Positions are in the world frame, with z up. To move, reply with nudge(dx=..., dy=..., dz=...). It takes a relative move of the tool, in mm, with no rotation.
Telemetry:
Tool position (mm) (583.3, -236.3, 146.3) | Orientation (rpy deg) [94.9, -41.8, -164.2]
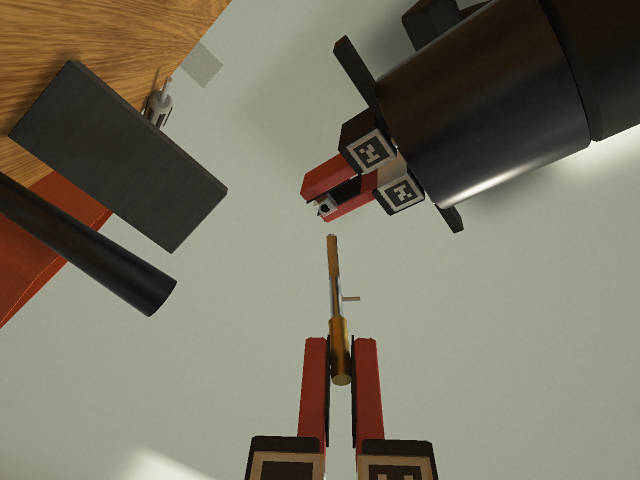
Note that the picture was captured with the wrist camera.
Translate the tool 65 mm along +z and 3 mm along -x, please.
nudge(dx=-3.0, dy=0.0, dz=65.0)
